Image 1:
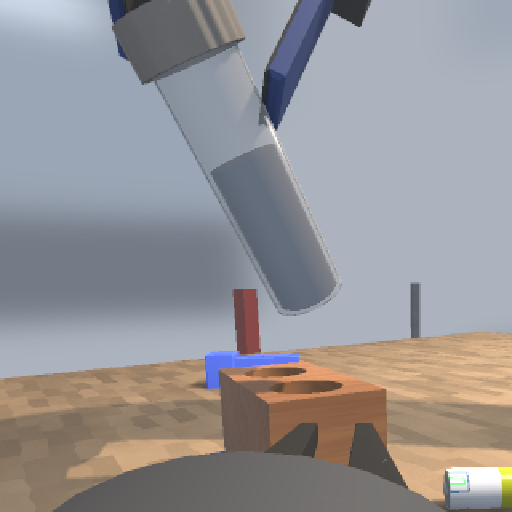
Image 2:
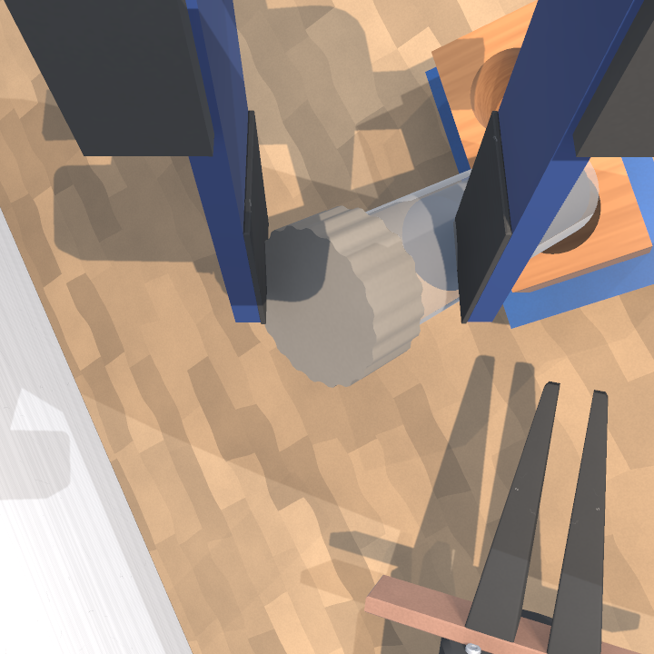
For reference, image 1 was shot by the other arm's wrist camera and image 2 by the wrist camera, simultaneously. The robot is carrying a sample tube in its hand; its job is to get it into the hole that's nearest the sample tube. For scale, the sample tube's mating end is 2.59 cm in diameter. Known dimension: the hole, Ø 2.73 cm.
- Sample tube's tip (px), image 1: (310, 297)
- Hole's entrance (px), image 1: (306, 386)
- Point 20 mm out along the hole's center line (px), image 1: (303, 332)
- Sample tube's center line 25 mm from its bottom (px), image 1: (279, 234)
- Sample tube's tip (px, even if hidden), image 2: (553, 188)
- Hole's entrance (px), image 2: (554, 210)
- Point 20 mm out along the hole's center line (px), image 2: (546, 203)
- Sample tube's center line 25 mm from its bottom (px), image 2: (503, 213)
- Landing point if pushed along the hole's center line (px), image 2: (564, 201)
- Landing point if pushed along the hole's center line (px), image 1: (314, 385)
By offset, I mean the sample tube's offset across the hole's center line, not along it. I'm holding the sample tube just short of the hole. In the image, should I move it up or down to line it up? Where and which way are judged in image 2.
down
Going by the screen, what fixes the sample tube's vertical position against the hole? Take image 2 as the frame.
Bring it lower
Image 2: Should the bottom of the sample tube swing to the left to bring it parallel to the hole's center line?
Yes
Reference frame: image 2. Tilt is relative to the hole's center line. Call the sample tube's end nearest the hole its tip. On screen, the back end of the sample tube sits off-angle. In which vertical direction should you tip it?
Up
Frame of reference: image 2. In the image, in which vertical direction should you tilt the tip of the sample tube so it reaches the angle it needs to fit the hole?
Down
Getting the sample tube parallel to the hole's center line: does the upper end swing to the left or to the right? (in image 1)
Right
